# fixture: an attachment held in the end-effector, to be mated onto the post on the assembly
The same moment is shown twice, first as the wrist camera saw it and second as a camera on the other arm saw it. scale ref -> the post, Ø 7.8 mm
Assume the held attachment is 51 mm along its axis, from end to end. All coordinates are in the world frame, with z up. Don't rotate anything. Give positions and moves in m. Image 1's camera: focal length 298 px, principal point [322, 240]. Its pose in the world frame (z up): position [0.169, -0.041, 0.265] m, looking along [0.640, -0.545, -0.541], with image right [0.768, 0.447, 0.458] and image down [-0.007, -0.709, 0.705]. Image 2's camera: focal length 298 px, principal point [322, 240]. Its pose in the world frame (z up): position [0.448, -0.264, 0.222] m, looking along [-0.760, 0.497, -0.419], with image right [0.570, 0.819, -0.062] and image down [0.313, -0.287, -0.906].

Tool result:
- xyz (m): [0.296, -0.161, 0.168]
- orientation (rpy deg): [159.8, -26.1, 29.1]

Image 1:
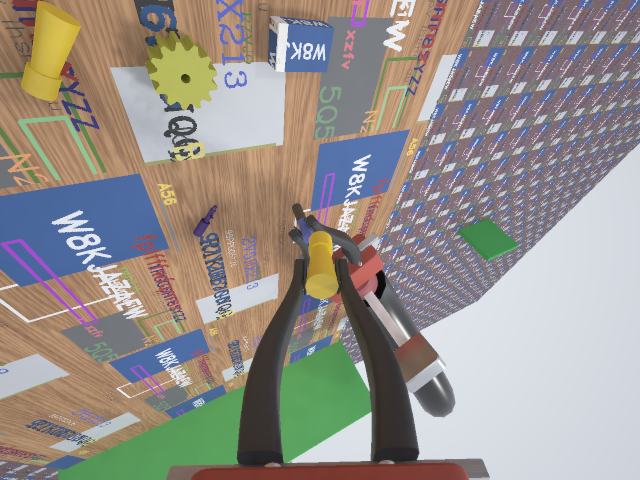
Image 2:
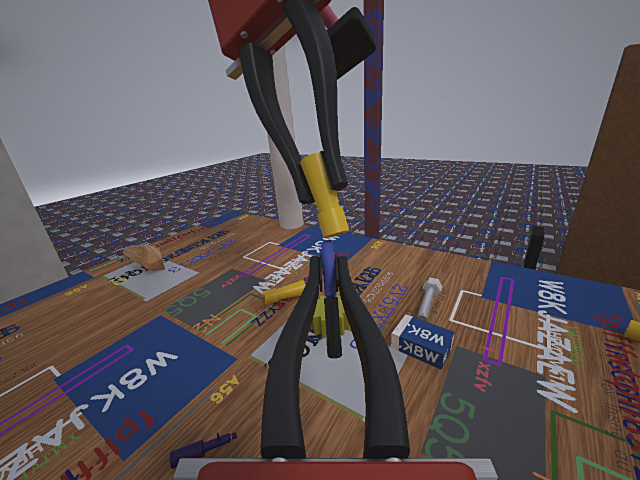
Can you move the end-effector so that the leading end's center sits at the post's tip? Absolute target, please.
[0.290, -0.165, 0.163]
